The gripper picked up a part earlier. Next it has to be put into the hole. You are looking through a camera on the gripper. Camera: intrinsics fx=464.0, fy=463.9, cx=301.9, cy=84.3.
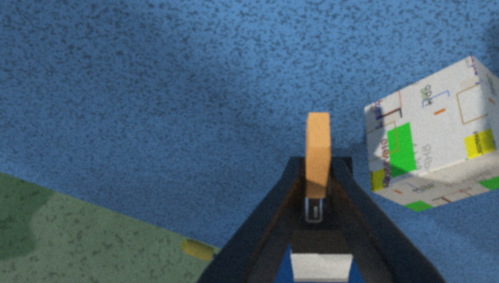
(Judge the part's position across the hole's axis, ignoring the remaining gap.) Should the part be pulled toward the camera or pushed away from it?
pulled

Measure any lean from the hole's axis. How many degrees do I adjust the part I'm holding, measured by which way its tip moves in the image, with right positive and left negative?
2°
